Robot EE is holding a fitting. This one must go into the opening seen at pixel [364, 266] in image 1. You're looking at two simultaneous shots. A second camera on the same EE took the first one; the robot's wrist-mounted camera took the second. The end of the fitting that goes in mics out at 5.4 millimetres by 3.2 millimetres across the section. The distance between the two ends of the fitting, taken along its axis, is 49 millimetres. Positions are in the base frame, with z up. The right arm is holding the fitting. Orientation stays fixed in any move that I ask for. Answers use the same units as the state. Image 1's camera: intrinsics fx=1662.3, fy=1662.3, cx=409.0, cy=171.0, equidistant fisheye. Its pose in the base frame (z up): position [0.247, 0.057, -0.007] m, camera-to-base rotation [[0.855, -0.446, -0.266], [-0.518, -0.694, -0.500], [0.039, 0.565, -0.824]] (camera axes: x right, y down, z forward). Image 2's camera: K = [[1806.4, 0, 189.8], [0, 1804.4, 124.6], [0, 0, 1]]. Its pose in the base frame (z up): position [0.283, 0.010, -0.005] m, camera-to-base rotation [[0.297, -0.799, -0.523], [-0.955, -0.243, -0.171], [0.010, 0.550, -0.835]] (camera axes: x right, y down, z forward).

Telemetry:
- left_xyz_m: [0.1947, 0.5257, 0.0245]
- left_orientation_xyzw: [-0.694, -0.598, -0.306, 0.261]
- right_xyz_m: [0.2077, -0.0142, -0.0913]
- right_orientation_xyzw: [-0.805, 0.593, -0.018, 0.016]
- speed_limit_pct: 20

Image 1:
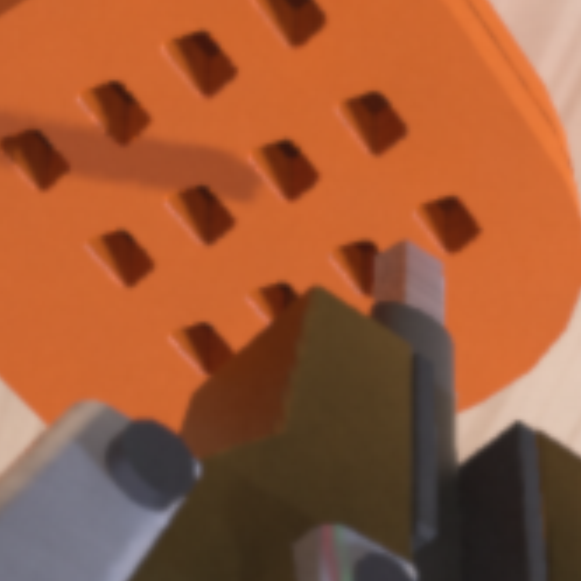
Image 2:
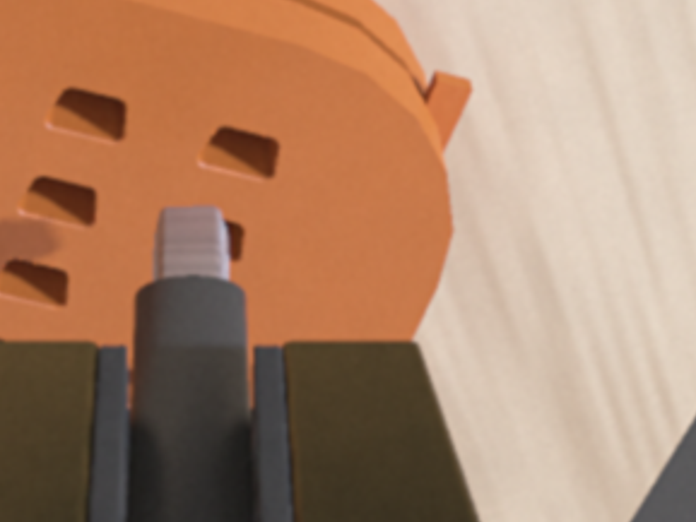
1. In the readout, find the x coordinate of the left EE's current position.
0.1947

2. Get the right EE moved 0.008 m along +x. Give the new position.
[0.2157, -0.0142, -0.0913]

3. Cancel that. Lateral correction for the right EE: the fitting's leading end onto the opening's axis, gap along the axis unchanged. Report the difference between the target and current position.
[-0.0065, -0.0036, 0.0000]
